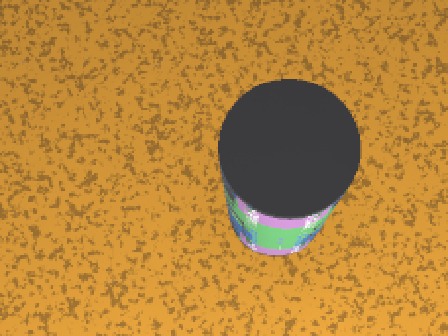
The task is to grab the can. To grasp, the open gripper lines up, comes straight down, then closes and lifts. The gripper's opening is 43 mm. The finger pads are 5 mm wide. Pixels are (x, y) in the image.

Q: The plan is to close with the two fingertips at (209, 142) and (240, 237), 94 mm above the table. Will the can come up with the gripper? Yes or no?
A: No
